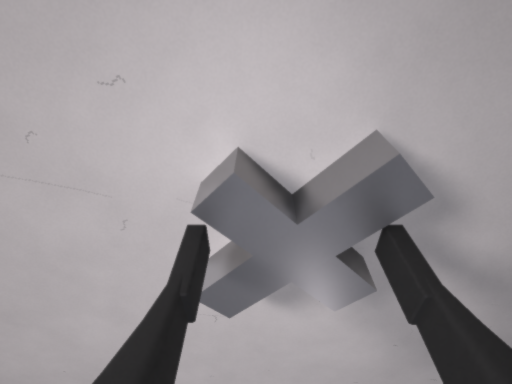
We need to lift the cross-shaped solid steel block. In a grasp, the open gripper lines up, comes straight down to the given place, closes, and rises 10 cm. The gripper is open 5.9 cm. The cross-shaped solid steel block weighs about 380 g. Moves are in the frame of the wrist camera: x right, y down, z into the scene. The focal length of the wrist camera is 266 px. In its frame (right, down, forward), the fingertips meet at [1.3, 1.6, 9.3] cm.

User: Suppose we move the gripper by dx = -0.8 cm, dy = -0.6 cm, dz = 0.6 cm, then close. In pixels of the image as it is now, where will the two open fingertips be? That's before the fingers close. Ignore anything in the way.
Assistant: [188, 219] and [347, 219]

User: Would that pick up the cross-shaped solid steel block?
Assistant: No.
